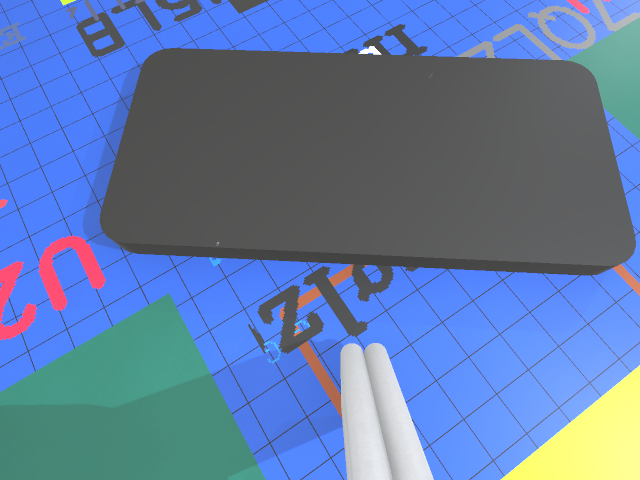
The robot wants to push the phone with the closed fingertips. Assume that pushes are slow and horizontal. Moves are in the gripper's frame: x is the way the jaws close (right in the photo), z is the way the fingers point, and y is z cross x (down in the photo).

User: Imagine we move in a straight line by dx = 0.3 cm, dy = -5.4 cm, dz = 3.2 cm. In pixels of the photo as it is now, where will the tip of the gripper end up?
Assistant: (363, 171)

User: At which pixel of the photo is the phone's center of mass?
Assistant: (362, 151)

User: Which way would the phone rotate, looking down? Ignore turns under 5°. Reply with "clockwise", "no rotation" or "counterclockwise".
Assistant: no rotation

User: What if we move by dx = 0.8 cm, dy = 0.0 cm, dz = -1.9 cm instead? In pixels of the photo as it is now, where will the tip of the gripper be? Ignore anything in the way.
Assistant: (407, 420)
